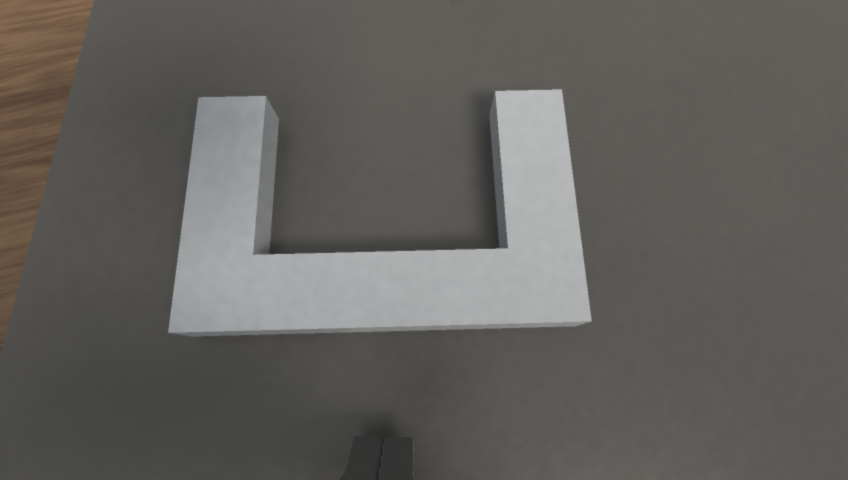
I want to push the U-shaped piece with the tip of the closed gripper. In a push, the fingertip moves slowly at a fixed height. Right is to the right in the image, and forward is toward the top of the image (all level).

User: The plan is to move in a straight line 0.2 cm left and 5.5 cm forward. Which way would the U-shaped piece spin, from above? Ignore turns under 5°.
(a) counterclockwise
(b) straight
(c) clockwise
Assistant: b
